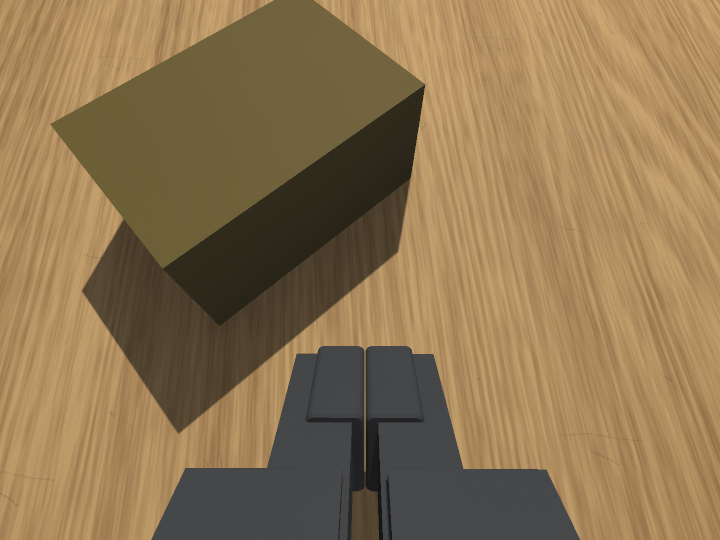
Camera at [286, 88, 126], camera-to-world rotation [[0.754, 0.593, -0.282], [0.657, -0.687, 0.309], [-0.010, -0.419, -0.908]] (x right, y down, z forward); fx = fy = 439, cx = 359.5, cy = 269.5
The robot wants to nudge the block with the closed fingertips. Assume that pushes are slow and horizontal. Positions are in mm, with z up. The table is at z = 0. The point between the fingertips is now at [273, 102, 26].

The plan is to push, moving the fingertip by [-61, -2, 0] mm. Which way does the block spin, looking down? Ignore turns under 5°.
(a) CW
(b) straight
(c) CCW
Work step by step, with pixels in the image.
The push goes from [364, 379] to [183, 231].
In the image, it goes mostly left.
The center of mass is at [258, 155]. Projected to the push's height, it's at [254, 141].
The push's line passes below the center of mass.
Pushing left, below the center of mass, turns it clockwise.
Answer: a

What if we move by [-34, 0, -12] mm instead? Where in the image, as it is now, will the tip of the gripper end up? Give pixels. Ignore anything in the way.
[270, 305]
